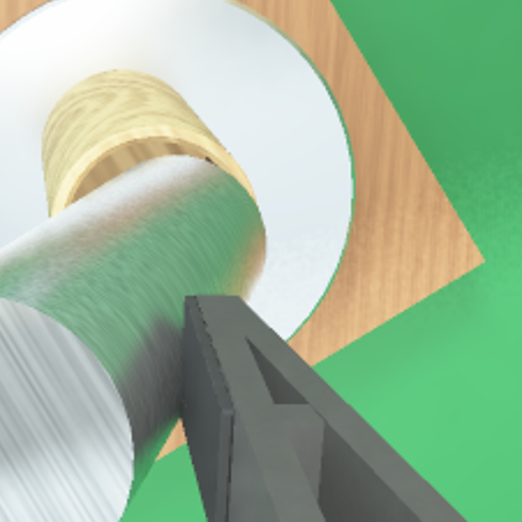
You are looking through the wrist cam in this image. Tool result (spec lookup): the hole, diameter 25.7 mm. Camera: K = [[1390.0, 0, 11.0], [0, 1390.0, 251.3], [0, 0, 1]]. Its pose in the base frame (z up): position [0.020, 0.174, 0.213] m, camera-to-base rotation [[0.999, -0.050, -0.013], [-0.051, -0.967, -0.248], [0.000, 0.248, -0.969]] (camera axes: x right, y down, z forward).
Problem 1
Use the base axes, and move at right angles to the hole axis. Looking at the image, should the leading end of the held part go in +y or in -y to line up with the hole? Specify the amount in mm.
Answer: 1 mm -y

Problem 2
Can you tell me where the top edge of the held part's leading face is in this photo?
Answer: [179, 155]

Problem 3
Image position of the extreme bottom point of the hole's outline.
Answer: [153, 314]

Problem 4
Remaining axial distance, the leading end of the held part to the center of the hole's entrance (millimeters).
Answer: Hard to tell when looking along the axis: probably 0 to 20 mm. A look from the side would help.

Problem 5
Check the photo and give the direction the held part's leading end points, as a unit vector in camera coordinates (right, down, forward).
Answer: [0.29, -0.19, 0.94]

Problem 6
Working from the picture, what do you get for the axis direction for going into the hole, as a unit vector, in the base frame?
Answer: [0.00, 0.00, -1.00]

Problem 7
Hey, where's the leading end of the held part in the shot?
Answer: [176, 244]

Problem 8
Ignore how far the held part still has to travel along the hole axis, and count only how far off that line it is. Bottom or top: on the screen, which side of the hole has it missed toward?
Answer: top

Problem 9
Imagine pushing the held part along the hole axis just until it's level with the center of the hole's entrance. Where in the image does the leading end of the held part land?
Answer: [164, 220]

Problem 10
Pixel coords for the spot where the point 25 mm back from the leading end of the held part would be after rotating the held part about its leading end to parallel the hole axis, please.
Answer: [200, 296]

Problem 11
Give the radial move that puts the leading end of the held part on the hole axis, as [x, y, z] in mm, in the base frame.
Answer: [-1.4, -1.3, 0.0]

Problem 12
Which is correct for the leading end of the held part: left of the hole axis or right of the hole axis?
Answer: Right

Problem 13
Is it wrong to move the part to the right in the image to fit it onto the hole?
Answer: Yes

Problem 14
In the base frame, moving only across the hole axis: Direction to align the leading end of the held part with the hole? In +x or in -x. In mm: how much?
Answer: 1 mm -x

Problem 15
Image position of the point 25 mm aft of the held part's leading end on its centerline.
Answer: [138, 284]

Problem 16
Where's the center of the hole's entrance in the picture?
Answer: [155, 229]

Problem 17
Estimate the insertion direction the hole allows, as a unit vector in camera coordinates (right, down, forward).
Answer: [0.00, -0.25, 0.97]

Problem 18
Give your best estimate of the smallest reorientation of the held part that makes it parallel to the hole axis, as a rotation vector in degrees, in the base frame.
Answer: [4, 17, 0]

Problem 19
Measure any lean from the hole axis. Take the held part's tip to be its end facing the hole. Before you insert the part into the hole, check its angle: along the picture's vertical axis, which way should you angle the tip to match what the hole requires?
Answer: Up

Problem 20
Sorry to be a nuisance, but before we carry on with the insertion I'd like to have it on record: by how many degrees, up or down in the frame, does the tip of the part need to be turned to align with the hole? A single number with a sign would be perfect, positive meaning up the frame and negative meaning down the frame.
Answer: +2.8°
